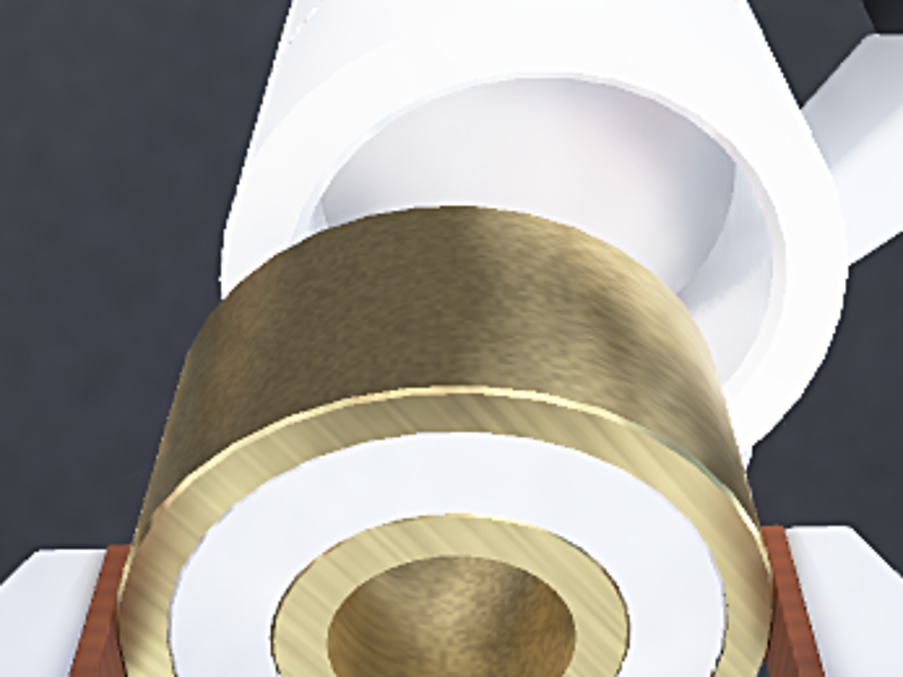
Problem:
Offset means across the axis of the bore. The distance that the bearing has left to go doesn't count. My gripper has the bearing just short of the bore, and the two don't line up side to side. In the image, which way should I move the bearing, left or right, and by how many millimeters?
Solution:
Right, 8 mm
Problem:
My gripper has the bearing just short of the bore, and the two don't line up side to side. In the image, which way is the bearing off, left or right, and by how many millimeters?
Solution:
Left, 8 mm
